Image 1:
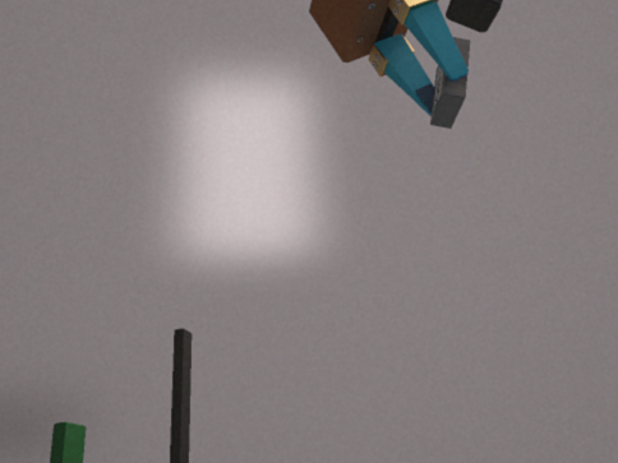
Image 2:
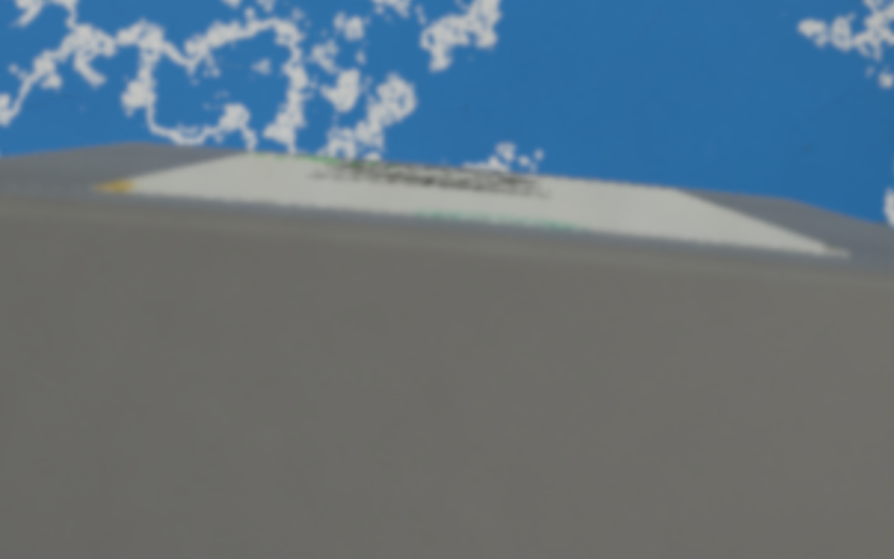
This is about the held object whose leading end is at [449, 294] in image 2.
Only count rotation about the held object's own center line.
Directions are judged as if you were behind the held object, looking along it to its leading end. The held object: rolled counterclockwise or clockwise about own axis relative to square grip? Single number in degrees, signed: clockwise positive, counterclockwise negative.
5
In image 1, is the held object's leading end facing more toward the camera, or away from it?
Toward
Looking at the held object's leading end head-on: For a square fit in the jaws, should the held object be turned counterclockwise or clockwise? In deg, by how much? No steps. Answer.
Clockwise, 5°
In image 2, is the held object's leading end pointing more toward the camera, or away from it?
Away
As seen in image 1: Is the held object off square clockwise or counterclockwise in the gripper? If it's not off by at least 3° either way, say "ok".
Counterclockwise
